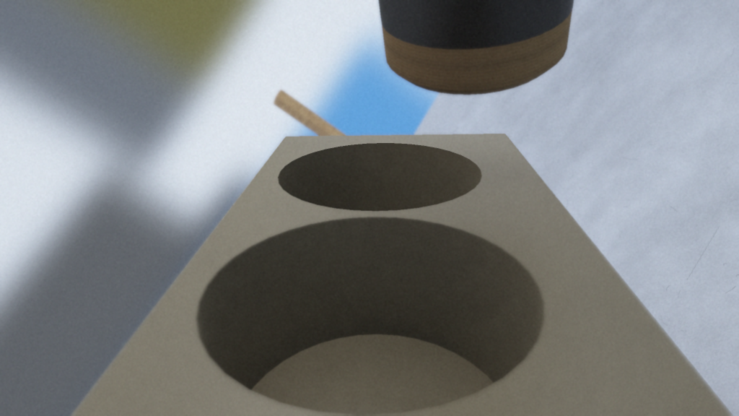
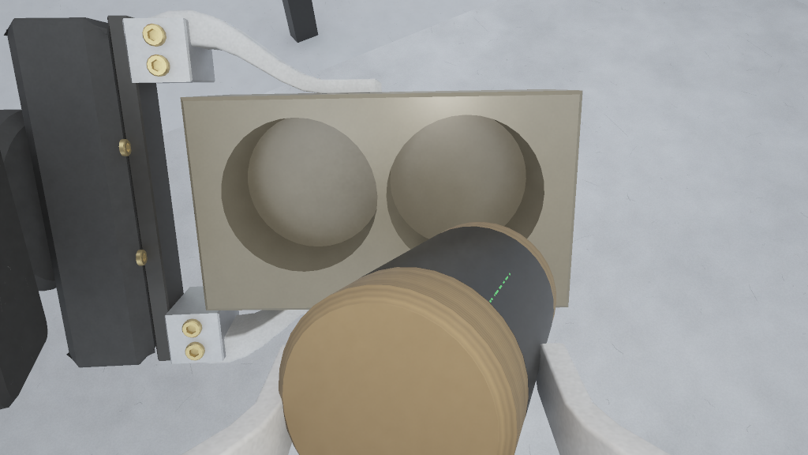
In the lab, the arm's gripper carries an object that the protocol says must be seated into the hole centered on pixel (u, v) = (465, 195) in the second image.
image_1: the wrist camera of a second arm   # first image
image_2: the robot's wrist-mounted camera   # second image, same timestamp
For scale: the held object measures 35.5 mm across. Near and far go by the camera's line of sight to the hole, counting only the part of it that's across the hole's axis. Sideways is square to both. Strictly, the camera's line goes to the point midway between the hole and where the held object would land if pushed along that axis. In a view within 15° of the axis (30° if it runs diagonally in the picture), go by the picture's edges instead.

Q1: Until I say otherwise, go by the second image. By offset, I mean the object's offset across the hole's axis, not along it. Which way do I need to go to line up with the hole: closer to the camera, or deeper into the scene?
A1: Closer to the camera.
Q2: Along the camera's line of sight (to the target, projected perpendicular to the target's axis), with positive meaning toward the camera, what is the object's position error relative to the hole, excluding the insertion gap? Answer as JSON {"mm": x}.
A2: {"mm": -19.0}
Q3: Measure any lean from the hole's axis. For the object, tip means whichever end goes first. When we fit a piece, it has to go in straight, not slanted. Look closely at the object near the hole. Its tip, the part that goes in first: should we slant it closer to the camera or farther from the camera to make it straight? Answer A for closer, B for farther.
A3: A
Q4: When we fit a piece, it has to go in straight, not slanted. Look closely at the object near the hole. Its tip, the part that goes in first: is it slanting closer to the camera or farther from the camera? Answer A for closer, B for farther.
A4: B
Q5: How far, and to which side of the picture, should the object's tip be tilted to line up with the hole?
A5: 16° to the left
